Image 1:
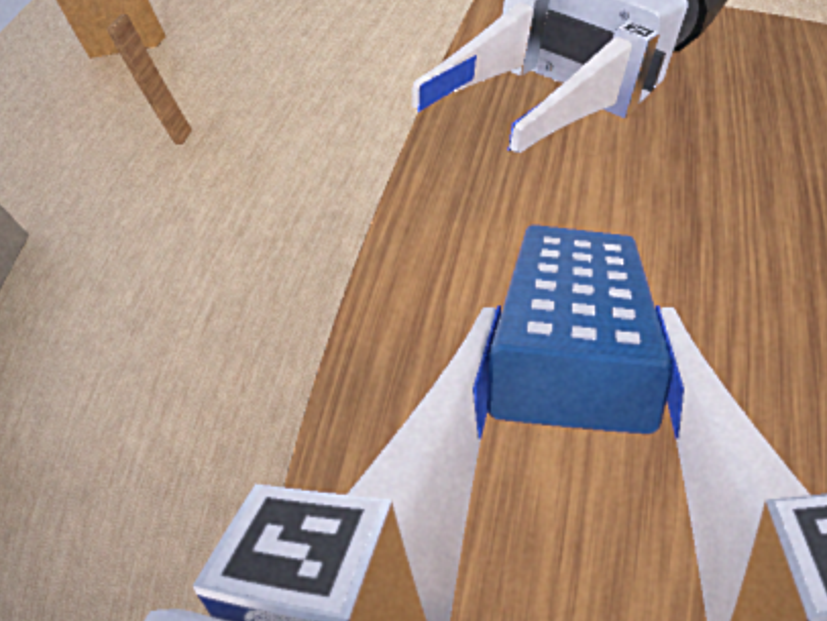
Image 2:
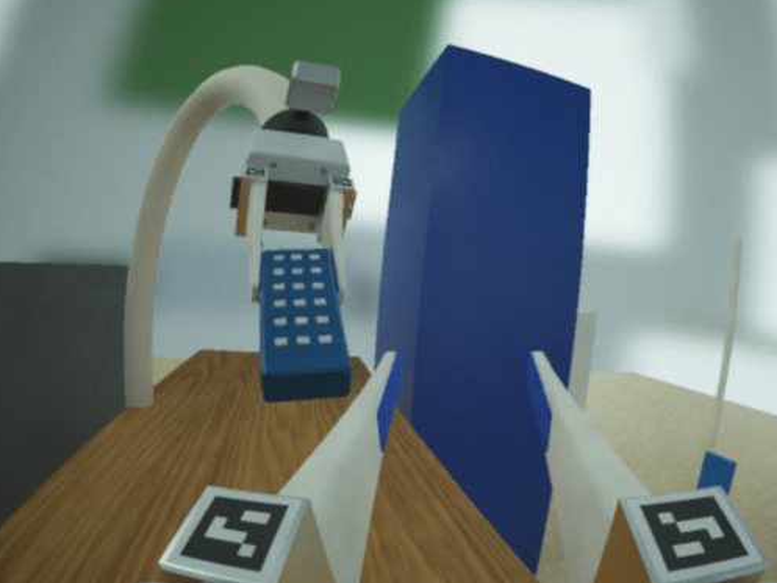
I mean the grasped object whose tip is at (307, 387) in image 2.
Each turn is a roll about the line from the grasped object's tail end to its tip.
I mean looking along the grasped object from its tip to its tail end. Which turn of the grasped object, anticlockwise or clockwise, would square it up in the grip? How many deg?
7 degrees clockwise
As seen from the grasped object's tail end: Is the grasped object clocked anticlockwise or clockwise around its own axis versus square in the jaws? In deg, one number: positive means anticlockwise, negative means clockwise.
-7
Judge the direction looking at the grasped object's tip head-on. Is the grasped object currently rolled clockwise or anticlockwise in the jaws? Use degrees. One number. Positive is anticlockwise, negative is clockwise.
7
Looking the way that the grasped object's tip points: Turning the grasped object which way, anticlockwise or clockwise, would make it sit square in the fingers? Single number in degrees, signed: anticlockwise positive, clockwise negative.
7
